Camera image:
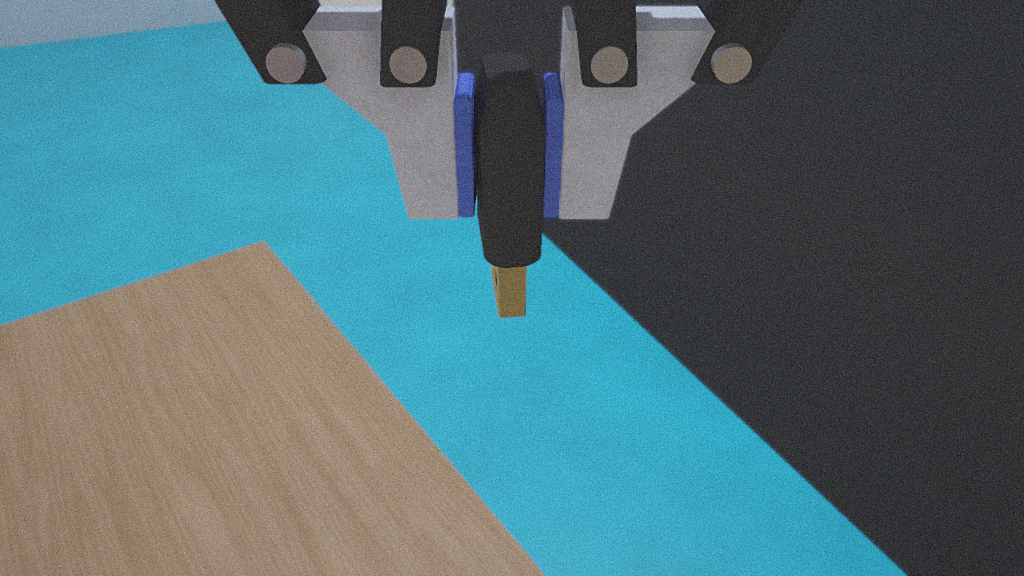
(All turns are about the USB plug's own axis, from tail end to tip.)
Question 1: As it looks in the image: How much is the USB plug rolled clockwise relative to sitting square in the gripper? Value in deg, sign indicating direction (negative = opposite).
-7
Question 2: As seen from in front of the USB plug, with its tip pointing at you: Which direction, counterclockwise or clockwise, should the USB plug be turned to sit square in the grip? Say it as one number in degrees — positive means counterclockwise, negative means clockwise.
7
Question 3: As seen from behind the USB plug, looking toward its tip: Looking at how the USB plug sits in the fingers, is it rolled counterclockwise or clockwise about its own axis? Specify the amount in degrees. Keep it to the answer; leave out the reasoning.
Counterclockwise, 7°
